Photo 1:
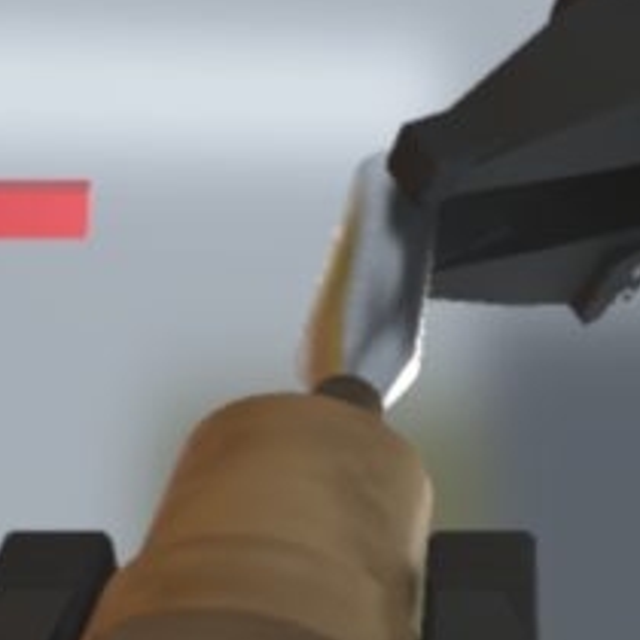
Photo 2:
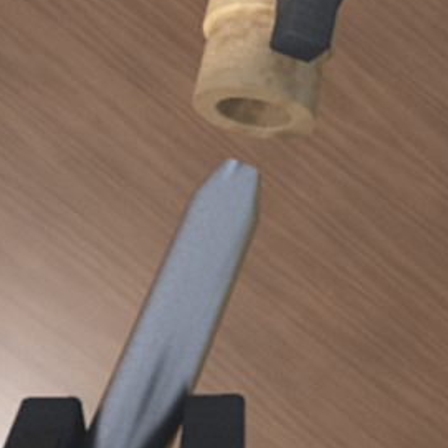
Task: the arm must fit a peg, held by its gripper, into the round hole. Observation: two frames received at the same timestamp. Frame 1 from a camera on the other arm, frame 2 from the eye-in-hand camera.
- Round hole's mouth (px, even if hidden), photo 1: [304, 489]
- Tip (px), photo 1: [345, 407]
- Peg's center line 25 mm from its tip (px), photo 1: [371, 292]
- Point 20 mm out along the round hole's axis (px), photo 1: [344, 350]
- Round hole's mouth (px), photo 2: [253, 114]
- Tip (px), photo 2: [241, 168]
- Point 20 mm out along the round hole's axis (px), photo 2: [234, 211]
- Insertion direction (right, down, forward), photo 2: [0.17, -0.91, 0.39]
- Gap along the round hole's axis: 12 mm
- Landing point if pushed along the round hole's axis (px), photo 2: [252, 111]
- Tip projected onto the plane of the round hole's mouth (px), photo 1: [321, 496]
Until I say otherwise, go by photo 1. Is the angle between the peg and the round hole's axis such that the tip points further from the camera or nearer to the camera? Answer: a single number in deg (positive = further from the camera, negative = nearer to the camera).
-11
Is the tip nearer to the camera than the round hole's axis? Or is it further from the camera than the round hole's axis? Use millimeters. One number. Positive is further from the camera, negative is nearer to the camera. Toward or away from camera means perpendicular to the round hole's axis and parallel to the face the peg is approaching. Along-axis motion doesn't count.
0
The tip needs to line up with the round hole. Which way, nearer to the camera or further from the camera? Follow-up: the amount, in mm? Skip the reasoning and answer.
0 mm
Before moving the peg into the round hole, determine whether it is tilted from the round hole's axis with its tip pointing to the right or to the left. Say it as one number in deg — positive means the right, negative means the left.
1
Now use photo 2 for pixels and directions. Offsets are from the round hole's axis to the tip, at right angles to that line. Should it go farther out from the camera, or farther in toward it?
Farther out from the camera, 2 mm.
